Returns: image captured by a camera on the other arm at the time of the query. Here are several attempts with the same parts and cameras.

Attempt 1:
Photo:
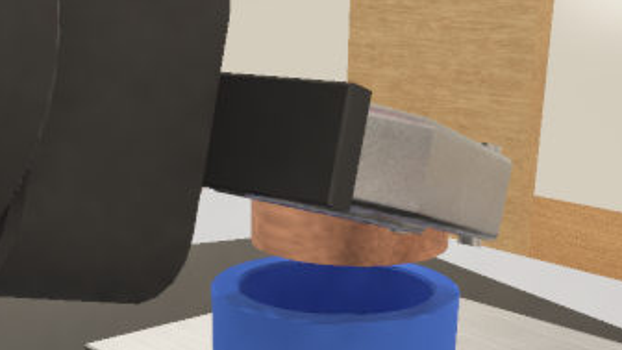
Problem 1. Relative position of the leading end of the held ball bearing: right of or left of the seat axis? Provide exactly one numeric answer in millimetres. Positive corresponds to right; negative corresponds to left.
2.9
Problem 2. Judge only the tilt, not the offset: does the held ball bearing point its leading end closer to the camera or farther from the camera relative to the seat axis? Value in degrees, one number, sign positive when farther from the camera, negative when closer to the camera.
0

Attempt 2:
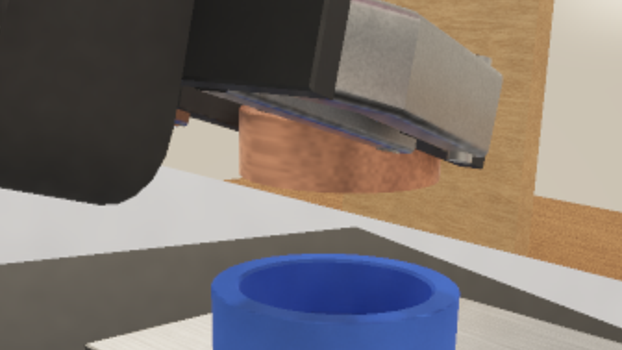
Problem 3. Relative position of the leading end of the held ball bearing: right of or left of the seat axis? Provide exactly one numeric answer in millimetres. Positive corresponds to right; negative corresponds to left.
0.0
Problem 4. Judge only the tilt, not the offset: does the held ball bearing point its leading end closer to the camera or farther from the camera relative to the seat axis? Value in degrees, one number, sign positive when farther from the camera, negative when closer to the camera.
0
